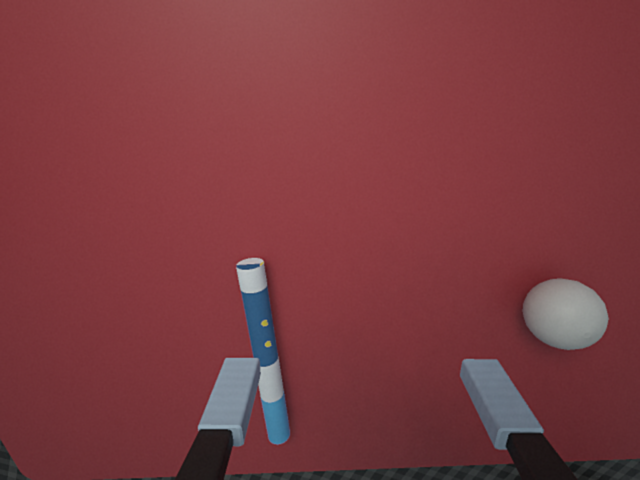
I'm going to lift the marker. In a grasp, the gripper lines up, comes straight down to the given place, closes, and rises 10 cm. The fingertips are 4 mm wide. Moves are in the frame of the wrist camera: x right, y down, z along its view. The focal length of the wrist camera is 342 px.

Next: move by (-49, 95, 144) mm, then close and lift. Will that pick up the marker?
Yes.

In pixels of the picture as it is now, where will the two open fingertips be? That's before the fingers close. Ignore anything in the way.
(227, 422) and (312, 422)

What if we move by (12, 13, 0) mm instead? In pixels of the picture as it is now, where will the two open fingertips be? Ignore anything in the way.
(299, 408) and (499, 410)

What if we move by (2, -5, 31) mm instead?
(279, 326) and (434, 326)

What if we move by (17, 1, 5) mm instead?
(313, 363) and (504, 364)

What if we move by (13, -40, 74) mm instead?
(308, 239) and (427, 239)

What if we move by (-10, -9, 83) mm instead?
(269, 295) and (382, 295)

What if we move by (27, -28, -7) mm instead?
(345, 280) and (559, 280)

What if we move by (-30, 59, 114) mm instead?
(245, 392) and (342, 392)

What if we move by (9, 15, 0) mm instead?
(288, 412) and (489, 414)
